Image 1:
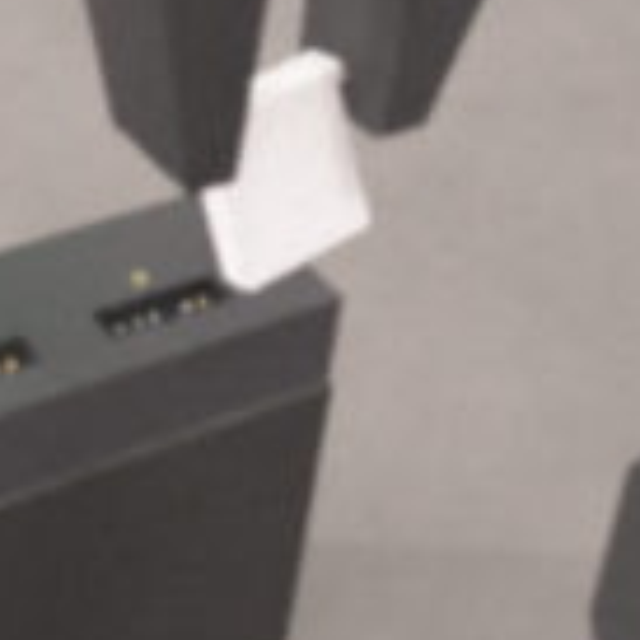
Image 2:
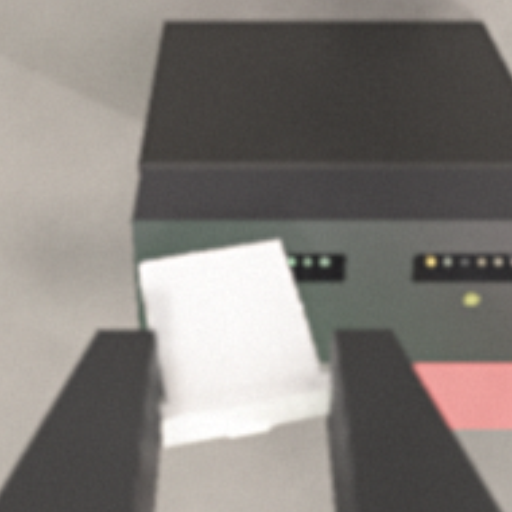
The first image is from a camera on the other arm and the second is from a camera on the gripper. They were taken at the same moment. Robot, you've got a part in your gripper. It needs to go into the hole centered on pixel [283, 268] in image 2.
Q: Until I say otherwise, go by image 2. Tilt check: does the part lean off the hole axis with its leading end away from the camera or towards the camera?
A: towards

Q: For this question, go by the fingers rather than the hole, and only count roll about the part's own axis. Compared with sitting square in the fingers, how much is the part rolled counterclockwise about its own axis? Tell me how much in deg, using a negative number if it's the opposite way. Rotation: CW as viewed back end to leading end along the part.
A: -1.6

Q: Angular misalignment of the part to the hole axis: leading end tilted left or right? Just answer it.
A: left

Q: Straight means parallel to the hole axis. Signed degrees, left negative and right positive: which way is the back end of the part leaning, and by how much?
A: +12.9°

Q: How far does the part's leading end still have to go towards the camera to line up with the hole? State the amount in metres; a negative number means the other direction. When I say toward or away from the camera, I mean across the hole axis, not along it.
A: -0.0119

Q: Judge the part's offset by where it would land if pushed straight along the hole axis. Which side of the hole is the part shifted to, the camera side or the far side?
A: The camera side, 11.9 mm.

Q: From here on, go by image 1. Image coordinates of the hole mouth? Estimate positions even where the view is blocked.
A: [163, 305]

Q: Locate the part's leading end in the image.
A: [298, 251]

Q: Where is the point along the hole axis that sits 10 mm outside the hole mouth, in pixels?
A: [170, 242]

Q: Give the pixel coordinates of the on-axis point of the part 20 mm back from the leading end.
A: [261, 108]

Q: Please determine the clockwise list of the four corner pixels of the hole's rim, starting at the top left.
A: [89, 312], [211, 273], [237, 297], [112, 339]

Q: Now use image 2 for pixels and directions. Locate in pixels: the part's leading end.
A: [210, 262]

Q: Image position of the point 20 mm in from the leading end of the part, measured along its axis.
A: [245, 400]

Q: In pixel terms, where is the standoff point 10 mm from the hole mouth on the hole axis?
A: [285, 314]

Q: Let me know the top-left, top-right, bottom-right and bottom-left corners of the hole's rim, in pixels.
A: [219, 253], [347, 253], [345, 283], [220, 283]

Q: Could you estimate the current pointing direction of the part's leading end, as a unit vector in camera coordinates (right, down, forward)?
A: [-0.22, -0.67, 0.71]

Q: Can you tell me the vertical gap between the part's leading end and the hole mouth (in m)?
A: 0.0137 m

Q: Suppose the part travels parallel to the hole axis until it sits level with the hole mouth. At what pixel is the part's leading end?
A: [213, 201]

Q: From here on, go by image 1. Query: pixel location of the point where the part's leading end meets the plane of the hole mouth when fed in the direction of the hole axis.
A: [284, 338]
